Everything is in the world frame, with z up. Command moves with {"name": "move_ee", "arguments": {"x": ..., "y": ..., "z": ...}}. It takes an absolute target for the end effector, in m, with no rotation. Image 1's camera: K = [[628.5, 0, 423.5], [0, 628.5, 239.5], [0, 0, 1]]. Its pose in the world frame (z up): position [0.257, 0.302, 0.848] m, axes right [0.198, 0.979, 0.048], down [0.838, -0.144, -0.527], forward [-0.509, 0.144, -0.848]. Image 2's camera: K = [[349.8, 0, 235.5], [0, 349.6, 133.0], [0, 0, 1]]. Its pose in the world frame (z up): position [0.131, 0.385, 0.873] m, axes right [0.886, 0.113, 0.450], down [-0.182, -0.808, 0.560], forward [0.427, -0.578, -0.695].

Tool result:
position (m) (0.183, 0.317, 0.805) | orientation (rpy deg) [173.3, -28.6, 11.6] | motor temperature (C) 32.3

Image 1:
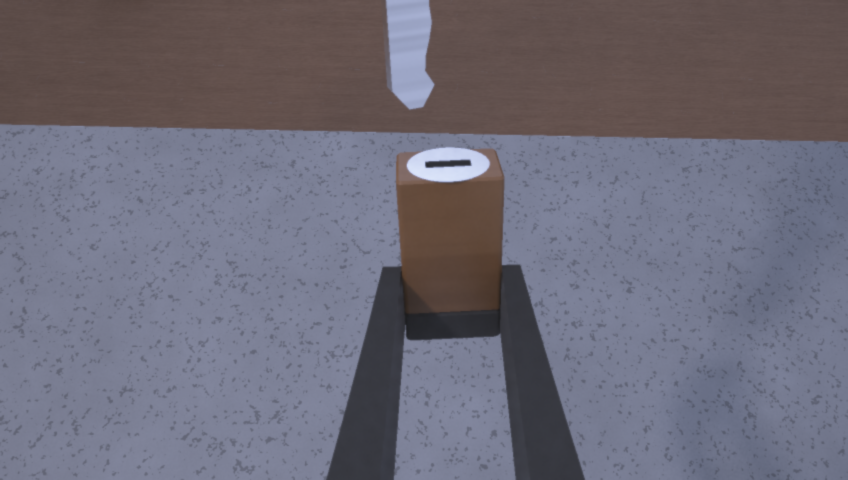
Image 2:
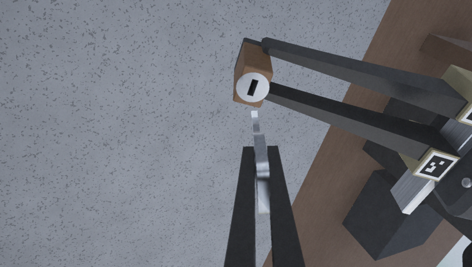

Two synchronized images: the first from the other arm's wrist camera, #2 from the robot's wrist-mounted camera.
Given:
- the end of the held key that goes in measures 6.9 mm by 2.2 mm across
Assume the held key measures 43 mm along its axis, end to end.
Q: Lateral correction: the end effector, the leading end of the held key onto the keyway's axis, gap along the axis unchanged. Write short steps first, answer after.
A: Now at (0.183, 0.317, 0.805)
Move by (-0.001, 0.005, 0.000)
x: 0.183 - 0.001 = 0.182
y: 0.317 + 0.005 = 0.322
z: 0.805 + 0.000 = 0.805
=> {"name": "move_ee", "arguments": {"x": 0.182, "y": 0.322, "z": 0.805}}
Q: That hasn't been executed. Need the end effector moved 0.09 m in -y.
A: {"name": "move_ee", "arguments": {"x": 0.183, "y": 0.227, "z": 0.805}}
